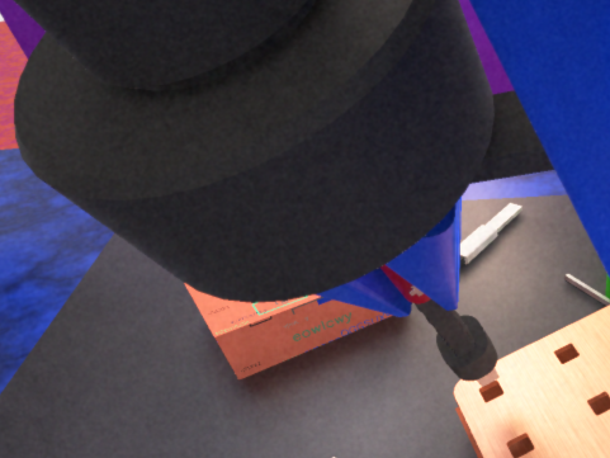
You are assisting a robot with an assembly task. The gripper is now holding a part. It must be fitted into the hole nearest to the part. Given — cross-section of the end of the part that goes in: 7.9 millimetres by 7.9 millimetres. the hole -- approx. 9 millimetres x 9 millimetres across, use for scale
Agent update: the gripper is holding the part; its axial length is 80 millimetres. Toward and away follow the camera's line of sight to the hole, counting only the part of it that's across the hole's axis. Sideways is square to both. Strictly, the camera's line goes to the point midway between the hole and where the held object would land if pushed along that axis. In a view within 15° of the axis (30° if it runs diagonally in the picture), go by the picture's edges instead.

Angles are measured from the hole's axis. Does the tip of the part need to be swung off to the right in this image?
No.
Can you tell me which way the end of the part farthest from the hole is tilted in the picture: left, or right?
Left
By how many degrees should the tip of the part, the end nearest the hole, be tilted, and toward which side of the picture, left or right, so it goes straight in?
6.3° to the left
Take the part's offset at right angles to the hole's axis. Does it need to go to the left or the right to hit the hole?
left
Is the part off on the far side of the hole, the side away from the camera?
No
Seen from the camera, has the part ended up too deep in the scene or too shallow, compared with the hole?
Too shallow
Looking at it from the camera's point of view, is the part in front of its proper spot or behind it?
front
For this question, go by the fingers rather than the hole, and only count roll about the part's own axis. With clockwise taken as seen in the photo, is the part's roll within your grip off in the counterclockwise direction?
Yes
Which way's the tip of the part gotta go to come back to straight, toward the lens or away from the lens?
Toward
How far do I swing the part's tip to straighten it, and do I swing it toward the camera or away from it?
10.7°, toward the camera
